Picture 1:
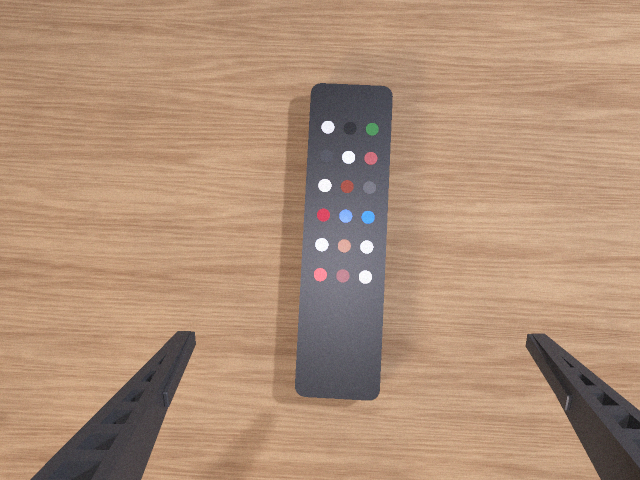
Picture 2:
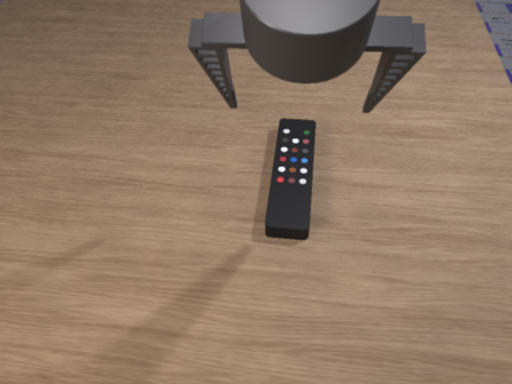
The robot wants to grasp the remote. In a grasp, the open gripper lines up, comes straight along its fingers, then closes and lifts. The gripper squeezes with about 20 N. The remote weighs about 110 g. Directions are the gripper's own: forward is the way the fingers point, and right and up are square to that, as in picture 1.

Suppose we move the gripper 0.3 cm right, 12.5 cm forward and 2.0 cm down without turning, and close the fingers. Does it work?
Yes

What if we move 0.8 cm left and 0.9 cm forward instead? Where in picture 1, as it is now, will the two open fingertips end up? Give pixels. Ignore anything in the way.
(178, 323) and (493, 325)

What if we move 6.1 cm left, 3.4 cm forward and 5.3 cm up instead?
(31, 153) and (335, 153)
